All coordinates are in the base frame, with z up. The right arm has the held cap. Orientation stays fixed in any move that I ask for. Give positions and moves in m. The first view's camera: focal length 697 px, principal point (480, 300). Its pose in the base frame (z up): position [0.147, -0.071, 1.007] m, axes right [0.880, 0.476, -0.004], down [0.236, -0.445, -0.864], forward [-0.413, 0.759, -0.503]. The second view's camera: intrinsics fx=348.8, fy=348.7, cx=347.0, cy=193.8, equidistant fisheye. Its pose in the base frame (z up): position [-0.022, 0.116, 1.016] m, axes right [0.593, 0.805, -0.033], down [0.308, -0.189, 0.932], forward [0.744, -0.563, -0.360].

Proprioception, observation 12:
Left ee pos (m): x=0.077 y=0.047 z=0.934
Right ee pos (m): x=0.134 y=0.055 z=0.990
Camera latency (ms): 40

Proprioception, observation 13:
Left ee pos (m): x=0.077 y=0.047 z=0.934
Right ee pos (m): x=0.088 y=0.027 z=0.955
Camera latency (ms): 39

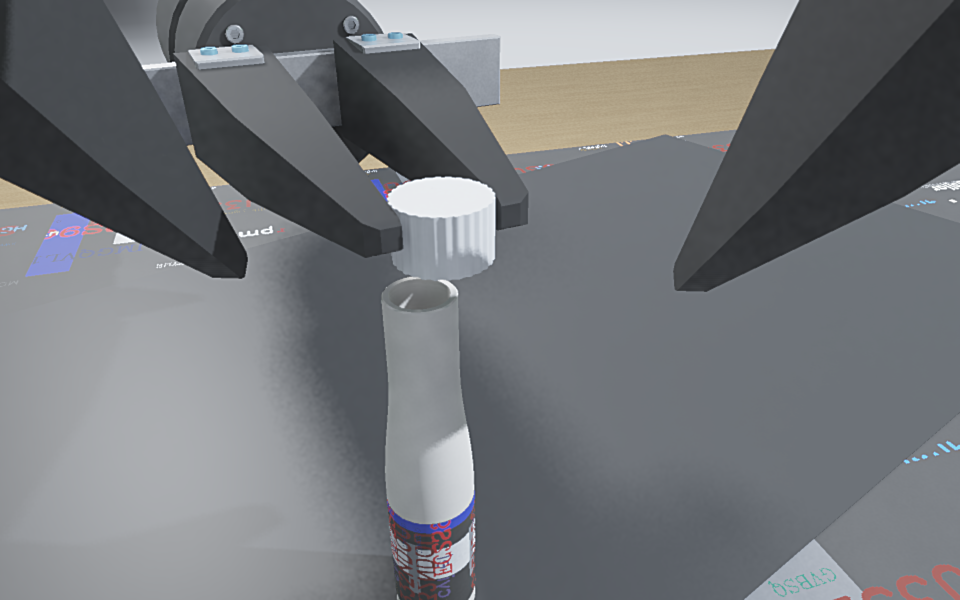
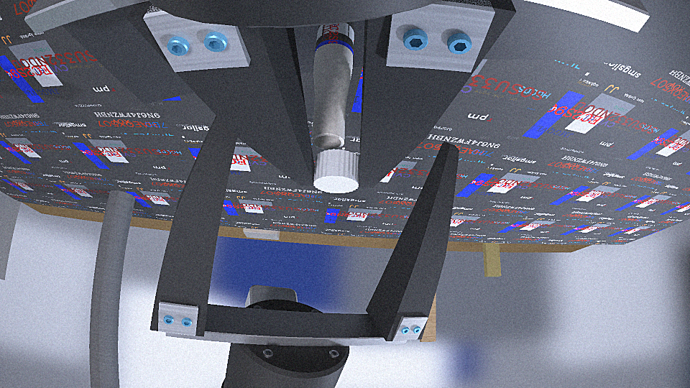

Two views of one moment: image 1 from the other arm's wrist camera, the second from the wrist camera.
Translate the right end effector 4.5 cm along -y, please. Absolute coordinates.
x=0.088 y=-0.018 z=0.955

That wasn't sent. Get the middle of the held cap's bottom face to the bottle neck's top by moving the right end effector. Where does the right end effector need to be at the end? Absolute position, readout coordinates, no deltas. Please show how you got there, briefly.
Now at x=0.088 y=0.027 z=0.955
Move by x=-0.004 y=-0.003 z=-0.008
x: 0.088 - 0.004 = 0.084
y: 0.027 - 0.003 = 0.024
z: 0.955 - 0.008 = 0.947
So: x=0.084 y=0.024 z=0.947
